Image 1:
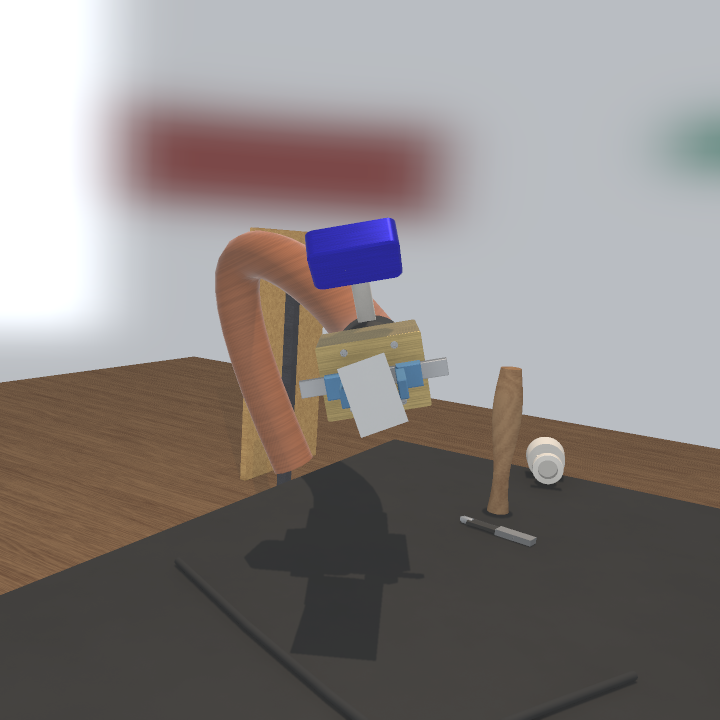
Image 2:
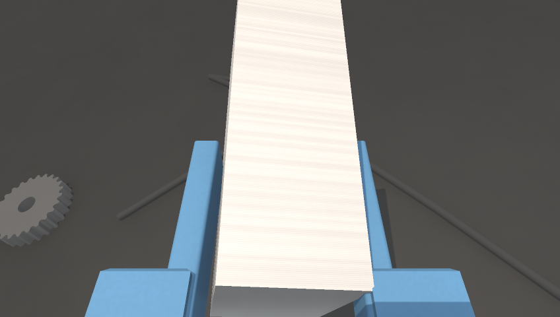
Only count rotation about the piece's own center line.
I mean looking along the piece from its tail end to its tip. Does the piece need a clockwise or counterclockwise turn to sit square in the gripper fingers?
Counterclockwise
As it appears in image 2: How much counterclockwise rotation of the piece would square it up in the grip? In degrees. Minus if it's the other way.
10
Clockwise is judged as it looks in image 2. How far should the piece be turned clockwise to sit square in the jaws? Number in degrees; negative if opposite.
-10
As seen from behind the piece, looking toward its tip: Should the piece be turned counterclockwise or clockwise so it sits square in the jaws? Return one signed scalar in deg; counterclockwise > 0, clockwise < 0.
10
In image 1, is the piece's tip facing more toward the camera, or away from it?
Toward
